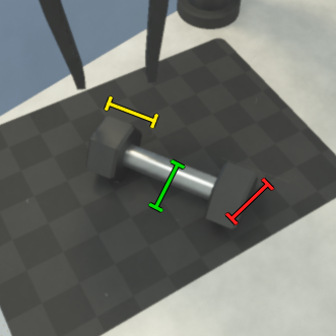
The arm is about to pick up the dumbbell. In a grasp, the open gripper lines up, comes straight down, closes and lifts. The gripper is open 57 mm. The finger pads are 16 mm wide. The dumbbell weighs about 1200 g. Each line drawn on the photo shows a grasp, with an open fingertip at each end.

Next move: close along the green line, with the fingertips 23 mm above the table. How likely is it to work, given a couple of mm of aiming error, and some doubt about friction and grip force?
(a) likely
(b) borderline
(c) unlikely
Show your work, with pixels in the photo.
Open fingertips: [155, 207] and [177, 164]
Way in: clear.
The fingers overlap it by 19 mm from their tips.
Width at the pads: 24 mm
Once gripped, the pads press on it head-on.
Weight: about 1200 g
Center of mass: [171, 172], 0 mm horizontally from the middle of where it's gripped
The pads can hold that.
Answer: a
